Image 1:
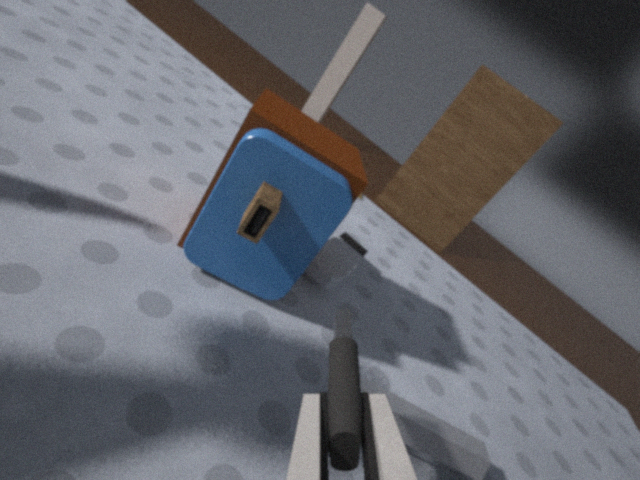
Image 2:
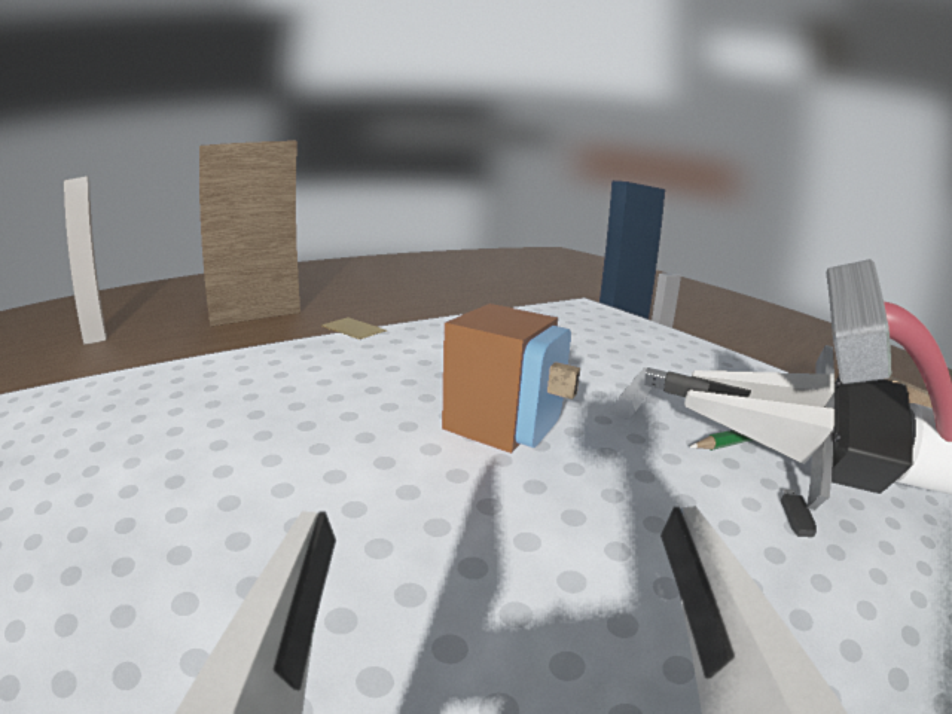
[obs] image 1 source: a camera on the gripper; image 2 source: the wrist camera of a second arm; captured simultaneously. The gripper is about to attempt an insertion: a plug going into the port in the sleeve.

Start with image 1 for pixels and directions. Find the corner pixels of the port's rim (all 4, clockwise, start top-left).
x=260, y=203, x=273, y=211, x=255, y=238, x=242, y=232

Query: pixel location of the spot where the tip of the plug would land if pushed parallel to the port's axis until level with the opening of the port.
x=337, y=262

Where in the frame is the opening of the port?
x=257, y=221

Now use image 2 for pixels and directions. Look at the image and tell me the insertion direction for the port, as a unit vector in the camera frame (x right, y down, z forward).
[-0.86, -0.22, 0.45]

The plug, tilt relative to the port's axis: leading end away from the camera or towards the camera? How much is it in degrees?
Away, 2°

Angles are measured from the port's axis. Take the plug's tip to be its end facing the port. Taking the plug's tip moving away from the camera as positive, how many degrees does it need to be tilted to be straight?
-2°

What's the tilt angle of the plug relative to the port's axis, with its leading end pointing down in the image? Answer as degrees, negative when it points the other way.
-1

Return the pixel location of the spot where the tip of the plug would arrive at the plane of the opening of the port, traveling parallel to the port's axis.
x=593, y=363

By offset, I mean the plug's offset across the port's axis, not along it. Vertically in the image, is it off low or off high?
High

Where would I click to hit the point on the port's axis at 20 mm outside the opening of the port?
x=613, y=393

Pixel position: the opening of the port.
x=576, y=383

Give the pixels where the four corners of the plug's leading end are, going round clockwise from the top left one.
x=647, y=366, x=646, y=379, x=644, y=385, x=645, y=372

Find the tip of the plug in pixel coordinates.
x=645, y=376

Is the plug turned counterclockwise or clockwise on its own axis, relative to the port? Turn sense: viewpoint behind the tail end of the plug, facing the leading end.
Counterclockwise

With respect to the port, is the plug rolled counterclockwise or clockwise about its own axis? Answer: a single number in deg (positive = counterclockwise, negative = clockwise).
+33

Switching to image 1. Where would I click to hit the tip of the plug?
x=342, y=325

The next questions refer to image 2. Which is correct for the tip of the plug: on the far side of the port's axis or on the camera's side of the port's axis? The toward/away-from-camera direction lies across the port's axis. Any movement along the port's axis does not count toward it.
Far side

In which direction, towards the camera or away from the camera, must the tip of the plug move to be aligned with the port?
Towards
